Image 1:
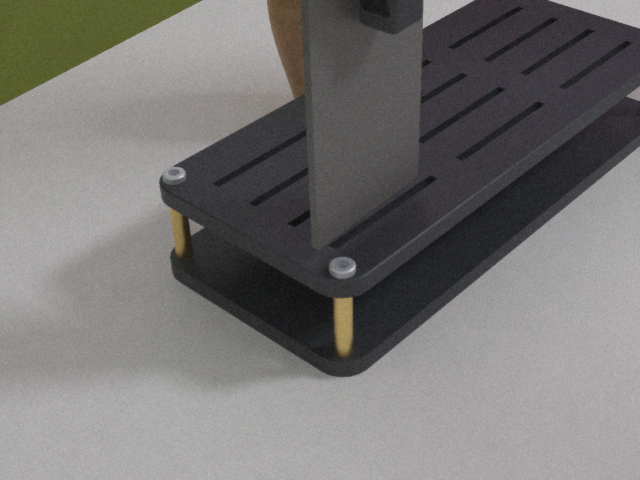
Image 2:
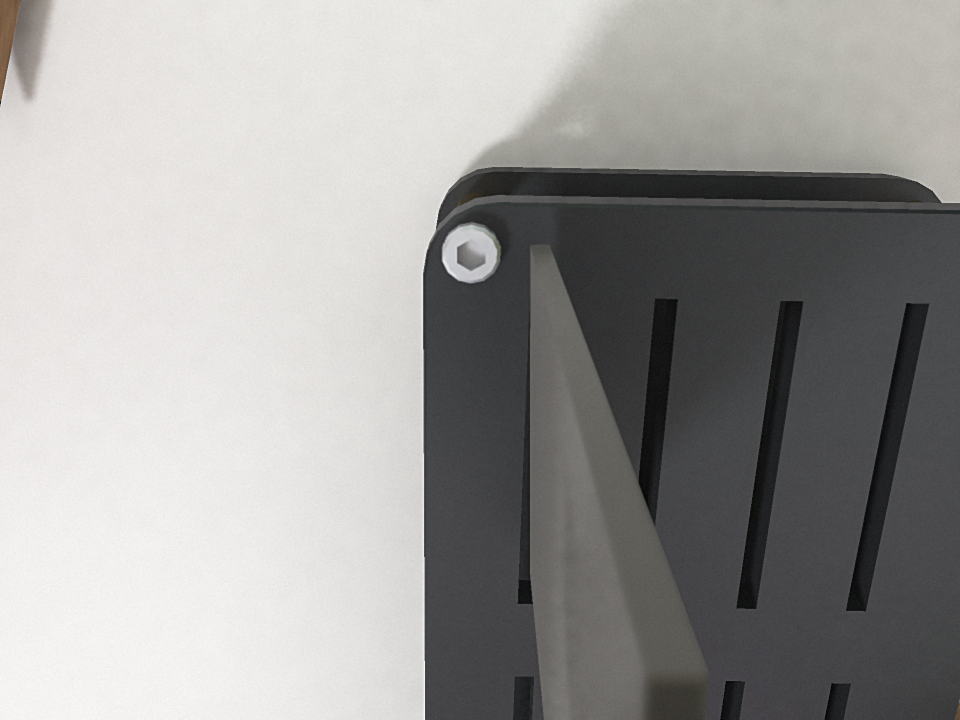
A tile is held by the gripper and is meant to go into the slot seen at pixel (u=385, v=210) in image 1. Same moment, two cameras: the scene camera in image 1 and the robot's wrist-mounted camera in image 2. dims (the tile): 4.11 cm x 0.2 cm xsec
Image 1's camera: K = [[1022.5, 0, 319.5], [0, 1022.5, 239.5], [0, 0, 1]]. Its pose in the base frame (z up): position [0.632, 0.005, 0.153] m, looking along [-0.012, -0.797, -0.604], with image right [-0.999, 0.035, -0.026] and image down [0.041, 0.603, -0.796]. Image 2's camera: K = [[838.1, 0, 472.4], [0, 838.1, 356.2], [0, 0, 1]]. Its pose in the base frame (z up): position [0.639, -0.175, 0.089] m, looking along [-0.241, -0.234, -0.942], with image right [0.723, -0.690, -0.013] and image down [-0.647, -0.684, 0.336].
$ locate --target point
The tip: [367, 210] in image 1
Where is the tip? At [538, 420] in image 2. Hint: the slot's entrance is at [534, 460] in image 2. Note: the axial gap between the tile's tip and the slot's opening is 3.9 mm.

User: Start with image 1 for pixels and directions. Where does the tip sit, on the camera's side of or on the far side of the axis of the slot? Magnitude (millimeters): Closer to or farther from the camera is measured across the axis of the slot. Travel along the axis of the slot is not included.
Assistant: 5.4 mm to the camera's side
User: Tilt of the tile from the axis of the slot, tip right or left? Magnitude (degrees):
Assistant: 0.3° right
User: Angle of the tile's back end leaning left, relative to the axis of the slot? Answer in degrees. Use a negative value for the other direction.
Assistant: 0.3
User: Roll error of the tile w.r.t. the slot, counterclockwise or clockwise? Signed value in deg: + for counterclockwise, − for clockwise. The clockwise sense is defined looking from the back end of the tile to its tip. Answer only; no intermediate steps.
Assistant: 2.2
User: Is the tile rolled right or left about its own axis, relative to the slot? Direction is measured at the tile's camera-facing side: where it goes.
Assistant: right
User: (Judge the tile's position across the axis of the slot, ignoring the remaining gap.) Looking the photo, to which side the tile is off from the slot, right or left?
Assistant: Left
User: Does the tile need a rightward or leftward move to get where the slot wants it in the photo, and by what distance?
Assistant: Rightward, 4.6 mm
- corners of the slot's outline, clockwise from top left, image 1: [328, 245], [430, 175], [437, 178], [335, 249]
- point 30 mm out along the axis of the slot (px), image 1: [386, 110]
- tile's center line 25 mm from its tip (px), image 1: [366, 126]
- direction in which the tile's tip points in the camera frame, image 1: [0.03, 0.80, 0.60]
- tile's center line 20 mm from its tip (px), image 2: [552, 507]
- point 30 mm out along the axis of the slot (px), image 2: [552, 613]
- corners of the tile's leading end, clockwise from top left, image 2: [530, 244], [549, 244], [546, 572], [530, 573]
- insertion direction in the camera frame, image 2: [0.01, -0.34, 0.94]
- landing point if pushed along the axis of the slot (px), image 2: [536, 407]
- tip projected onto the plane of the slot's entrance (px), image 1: [367, 222]
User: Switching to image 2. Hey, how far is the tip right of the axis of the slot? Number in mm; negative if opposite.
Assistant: 1.2
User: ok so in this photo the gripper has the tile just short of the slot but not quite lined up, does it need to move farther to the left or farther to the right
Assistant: farther to the left
